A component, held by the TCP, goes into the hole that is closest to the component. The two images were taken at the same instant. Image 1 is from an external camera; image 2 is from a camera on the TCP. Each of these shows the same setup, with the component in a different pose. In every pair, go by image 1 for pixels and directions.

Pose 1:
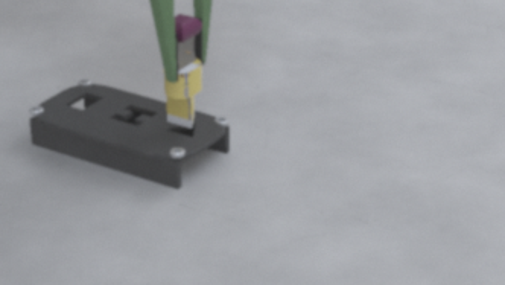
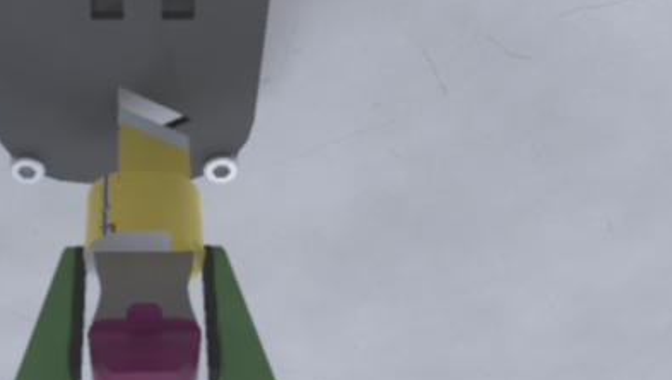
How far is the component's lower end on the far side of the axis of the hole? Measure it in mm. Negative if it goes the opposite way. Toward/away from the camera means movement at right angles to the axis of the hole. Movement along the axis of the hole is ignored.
0.0

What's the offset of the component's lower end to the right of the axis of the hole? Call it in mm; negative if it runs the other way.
0.0

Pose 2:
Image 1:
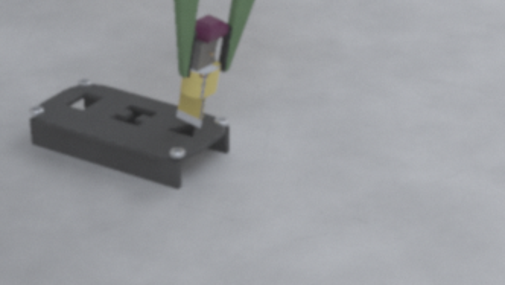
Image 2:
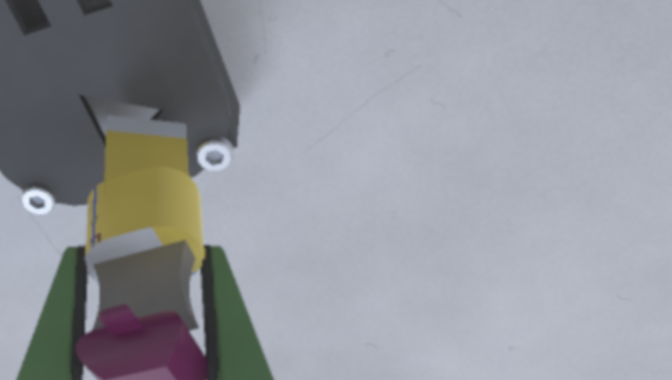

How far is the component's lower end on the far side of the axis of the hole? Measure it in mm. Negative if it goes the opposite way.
2.9

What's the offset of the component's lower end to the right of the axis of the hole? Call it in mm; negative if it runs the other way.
4.1

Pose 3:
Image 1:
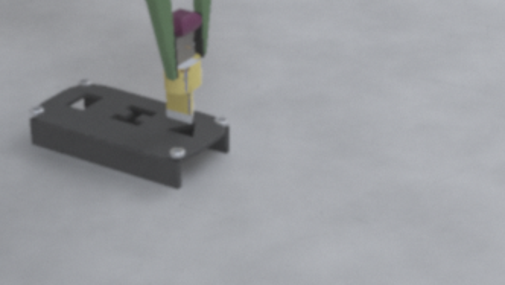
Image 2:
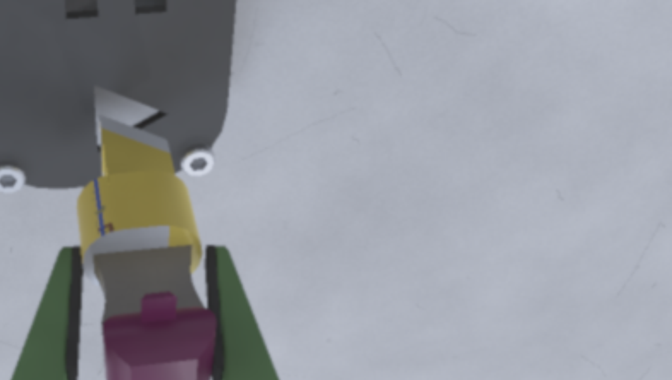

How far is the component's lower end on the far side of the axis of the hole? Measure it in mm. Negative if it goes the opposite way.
-0.3

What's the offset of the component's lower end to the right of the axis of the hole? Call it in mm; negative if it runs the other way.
-0.1

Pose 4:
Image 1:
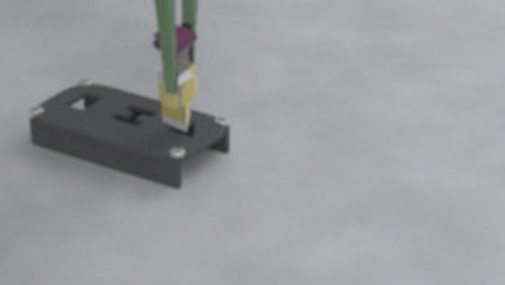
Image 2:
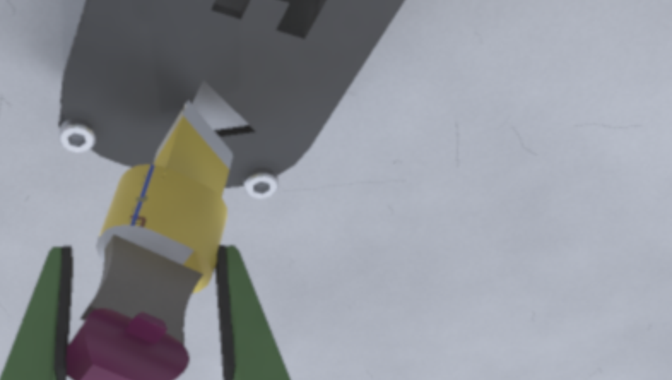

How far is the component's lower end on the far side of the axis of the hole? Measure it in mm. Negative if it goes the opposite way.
-2.8

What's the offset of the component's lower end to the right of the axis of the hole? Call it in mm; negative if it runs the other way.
-2.2

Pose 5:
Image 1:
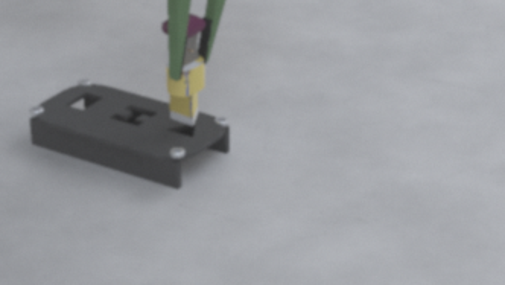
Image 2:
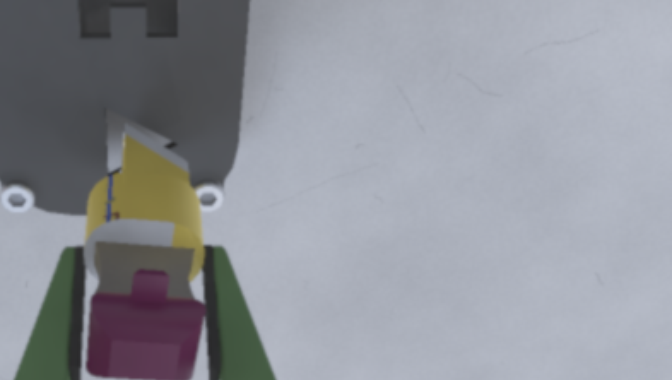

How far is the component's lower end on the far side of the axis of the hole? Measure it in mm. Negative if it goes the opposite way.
2.1

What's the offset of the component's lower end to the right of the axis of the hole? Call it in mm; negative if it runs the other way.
1.3

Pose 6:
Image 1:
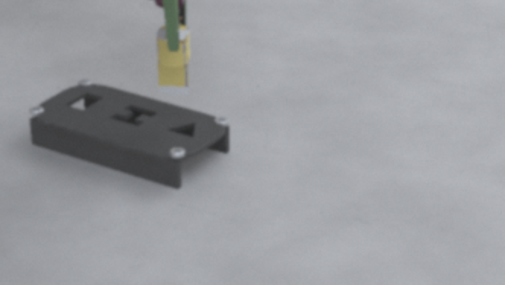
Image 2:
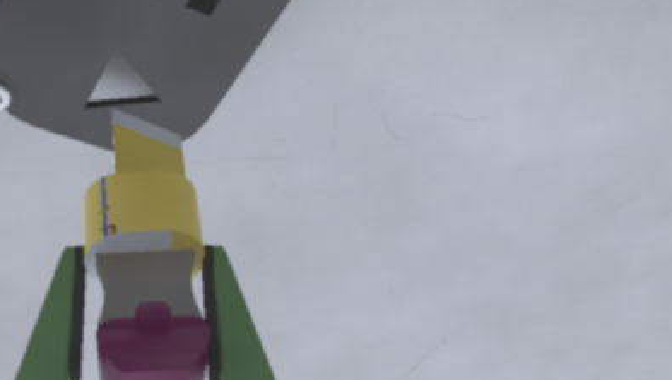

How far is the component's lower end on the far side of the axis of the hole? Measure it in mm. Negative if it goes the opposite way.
2.6

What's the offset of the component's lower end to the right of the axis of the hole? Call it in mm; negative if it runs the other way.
-3.8
